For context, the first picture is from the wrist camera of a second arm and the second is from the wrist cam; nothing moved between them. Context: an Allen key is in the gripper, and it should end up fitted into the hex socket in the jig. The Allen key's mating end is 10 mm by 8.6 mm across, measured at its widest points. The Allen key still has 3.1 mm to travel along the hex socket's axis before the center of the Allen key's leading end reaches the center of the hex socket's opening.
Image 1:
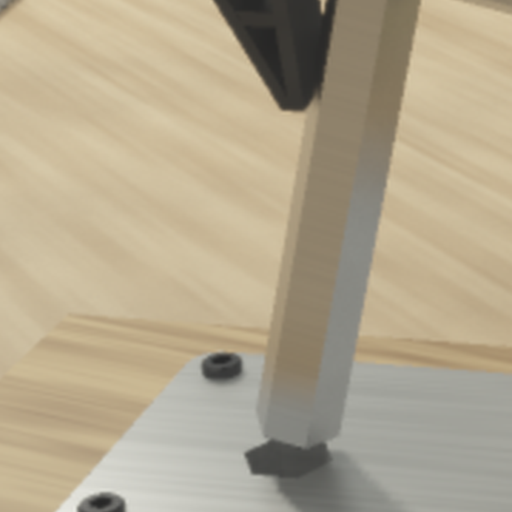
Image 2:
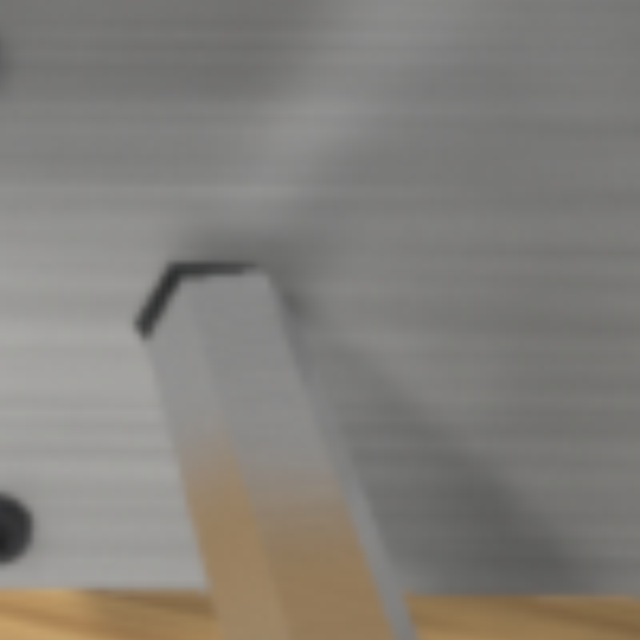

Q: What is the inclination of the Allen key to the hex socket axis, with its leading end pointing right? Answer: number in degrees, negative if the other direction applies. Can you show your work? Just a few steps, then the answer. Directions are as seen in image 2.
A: Leading end at [222, 331]
30 mm back along its center line: [309, 604]
If it were straight, that would be at [180, 602]
The difference has a component of 128.1 px right
At about 19.03 px/mm, that's 128.1 / 19.03 = 6.7 mm
Its rear end leans asin(6.7 / 30) = 13° that way, so its leading end points left
Answer: -13
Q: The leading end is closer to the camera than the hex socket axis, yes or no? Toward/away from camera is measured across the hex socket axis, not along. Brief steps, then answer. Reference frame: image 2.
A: Image 2: leading end at [222, 331], hex socket at [215, 325]
Image 1: leading end at [296, 428], hex socket at [288, 456]
Let g be the gap along the axis, d the offset away from image 2's camera, and s the offset to the right in image 2
s ≈ 0.5 mm
In image 2 it looks 0.3 mm out along the axis: 0.48 g + 0.88 d = 0.3
In image 1 it looks 3.1 mm out along the axis: 0.88 g - 0.41 d - 0.25 s = 3.1
Solving: g = 3.0 mm, d = -1.3 mm
Answer: Yes
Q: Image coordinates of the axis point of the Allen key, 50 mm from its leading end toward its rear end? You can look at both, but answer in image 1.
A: [369, 20]
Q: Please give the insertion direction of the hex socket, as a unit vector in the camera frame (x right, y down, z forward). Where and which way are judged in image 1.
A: [0.00, 0.94, 0.33]
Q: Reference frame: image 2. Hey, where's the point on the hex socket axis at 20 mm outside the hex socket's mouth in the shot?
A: [188, 489]
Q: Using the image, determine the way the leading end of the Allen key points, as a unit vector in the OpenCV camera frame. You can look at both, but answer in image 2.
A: [-0.19, -0.51, 0.84]
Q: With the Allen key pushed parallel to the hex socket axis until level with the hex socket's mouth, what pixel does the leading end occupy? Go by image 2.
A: [226, 309]
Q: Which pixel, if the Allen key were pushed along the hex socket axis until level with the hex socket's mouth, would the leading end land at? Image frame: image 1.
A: [298, 452]
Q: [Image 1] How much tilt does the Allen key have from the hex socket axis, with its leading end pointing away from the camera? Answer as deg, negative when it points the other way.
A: 6
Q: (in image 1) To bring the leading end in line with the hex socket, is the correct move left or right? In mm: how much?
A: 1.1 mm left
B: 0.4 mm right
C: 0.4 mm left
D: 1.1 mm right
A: A
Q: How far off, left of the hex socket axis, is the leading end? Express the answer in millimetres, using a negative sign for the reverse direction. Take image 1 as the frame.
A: -1.1
